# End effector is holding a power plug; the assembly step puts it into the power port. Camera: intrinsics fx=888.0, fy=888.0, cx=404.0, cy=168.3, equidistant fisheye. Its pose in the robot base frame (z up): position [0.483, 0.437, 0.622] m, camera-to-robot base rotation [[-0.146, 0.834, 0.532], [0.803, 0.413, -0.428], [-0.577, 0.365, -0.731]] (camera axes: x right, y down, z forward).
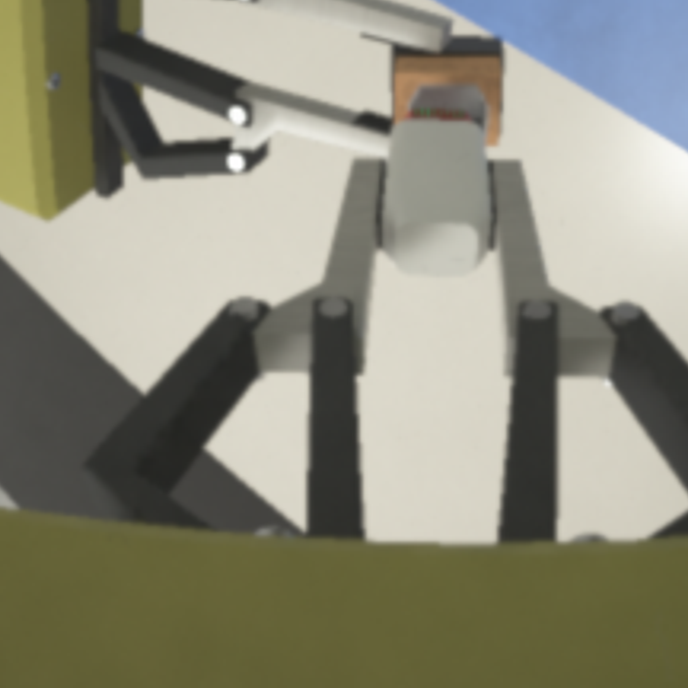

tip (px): (437, 130)
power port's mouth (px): (448, 110)
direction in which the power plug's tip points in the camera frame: [0.04, -0.53, 0.85]
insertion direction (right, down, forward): [0.03, -0.45, 0.89]
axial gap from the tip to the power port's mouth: 7.7 mm
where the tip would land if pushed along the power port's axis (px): (437, 117)
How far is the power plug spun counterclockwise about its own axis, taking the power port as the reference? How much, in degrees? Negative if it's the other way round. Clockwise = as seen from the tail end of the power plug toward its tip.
-2
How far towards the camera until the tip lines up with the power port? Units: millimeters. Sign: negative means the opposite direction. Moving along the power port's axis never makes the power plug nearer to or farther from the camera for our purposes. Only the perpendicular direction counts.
+1.8
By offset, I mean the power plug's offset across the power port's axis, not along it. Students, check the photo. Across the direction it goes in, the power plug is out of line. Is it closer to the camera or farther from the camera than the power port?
Farther
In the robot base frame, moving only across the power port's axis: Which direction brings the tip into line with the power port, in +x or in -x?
-x
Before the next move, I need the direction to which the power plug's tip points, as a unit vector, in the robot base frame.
[0.00, -0.55, -0.83]
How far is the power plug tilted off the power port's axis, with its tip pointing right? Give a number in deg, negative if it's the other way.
+1
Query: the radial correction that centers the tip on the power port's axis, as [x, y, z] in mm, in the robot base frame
[-2.3, 1.8, -1.5]
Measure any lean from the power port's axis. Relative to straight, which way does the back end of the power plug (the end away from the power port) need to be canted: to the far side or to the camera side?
Camera side
